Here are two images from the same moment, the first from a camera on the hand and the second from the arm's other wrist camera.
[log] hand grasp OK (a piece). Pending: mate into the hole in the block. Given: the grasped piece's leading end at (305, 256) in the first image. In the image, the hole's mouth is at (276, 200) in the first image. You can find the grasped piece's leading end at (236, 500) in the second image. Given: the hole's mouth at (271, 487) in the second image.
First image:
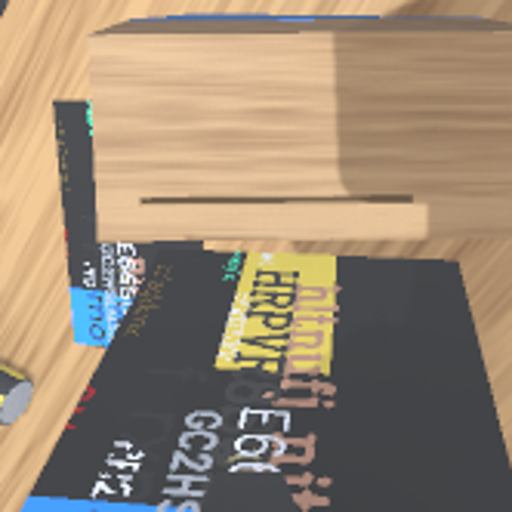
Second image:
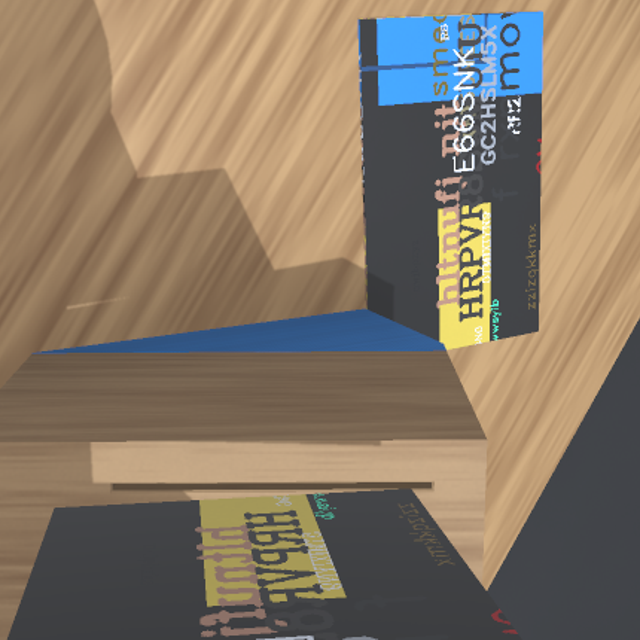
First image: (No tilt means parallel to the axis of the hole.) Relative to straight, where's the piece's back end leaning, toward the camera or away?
It's leaning away from the camera.
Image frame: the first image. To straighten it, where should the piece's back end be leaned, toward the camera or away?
It should be leaned toward the camera.
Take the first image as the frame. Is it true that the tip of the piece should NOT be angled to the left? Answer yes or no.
no
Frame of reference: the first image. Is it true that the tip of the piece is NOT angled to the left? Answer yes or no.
yes
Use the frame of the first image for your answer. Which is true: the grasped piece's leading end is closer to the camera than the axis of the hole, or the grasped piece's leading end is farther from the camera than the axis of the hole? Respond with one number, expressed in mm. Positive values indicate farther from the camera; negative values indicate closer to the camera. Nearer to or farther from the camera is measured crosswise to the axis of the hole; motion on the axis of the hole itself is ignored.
6.4
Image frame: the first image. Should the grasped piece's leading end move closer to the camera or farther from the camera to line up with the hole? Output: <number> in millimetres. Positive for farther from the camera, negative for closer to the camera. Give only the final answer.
-6.4
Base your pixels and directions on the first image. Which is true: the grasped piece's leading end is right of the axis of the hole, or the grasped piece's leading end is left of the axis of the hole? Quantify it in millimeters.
3.7 mm right
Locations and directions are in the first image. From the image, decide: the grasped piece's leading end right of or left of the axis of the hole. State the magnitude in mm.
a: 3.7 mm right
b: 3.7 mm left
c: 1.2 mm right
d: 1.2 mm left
a
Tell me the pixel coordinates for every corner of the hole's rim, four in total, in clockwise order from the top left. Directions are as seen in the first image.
(146, 198), (406, 196), (406, 202), (146, 204)
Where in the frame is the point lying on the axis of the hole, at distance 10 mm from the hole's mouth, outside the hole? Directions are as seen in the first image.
(278, 214)
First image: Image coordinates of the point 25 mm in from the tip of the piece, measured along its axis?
(296, 326)
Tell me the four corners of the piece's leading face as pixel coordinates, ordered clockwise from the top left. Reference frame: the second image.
(64, 506), (402, 488), (402, 494), (64, 512)
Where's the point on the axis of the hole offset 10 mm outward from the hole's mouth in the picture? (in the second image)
(269, 513)
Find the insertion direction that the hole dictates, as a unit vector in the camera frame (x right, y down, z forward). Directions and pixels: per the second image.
[0.00, -0.22, 0.97]
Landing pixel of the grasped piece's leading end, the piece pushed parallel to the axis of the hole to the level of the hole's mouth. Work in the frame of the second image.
(243, 455)
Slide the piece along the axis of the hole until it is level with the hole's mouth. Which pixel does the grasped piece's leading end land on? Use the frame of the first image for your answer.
(299, 227)
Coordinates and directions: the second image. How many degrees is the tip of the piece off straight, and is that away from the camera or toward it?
7°, away from the camera
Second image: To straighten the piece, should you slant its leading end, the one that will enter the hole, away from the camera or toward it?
toward
